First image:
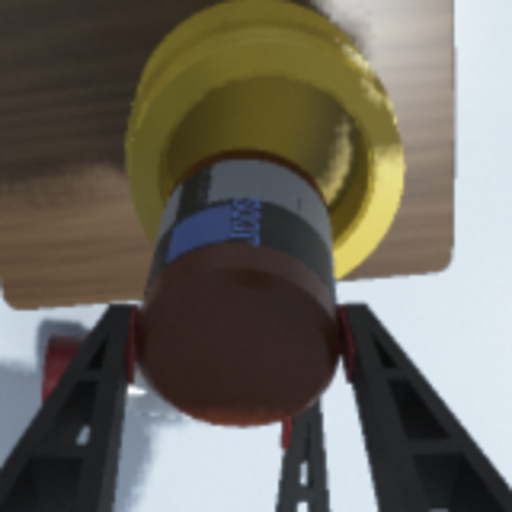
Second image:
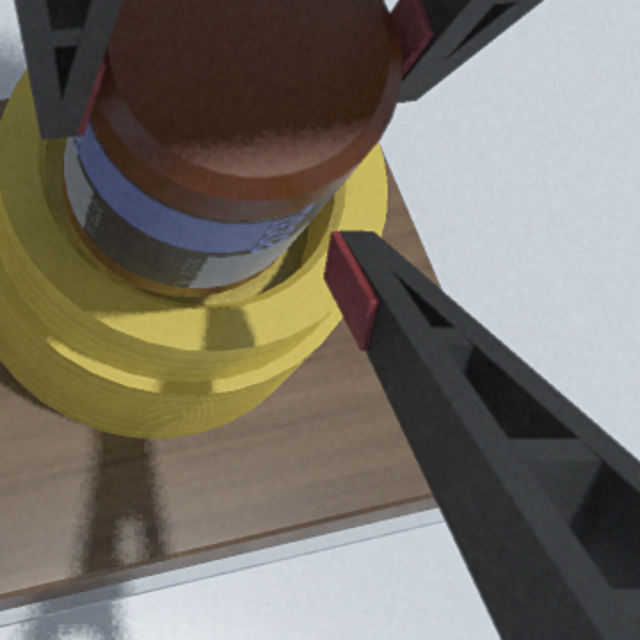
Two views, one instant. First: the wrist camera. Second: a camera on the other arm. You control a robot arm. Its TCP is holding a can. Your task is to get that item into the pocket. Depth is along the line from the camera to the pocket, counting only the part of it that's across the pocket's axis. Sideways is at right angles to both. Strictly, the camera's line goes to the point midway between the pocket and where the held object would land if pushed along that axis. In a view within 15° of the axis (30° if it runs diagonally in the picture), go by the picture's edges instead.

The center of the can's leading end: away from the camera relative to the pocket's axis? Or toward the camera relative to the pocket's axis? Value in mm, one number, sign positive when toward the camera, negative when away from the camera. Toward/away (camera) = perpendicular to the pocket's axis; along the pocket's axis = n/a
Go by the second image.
7.7
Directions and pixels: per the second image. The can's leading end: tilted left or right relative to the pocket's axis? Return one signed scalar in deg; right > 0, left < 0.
0
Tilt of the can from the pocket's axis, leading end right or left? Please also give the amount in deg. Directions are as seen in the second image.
0 degrees
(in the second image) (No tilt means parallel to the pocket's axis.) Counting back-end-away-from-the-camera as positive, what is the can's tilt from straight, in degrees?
-8 degrees
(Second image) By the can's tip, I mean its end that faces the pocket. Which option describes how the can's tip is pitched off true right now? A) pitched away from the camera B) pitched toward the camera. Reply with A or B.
A
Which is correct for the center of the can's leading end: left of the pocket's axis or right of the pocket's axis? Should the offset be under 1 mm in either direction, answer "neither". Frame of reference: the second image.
neither
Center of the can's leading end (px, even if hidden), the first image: (247, 218)
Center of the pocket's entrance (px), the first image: (267, 177)
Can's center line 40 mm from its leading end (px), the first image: (238, 339)
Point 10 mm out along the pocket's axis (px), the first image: (271, 196)
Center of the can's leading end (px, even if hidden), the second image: (180, 184)
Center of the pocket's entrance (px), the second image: (191, 164)
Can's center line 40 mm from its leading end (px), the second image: (237, 68)
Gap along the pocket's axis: 7.1 mm
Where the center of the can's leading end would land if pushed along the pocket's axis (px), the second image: (170, 205)
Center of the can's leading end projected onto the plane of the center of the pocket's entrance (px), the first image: (245, 204)
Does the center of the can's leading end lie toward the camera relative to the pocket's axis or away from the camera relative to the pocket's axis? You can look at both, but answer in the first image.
Away
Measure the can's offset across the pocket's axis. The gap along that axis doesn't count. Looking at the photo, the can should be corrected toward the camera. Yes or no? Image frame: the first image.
Yes
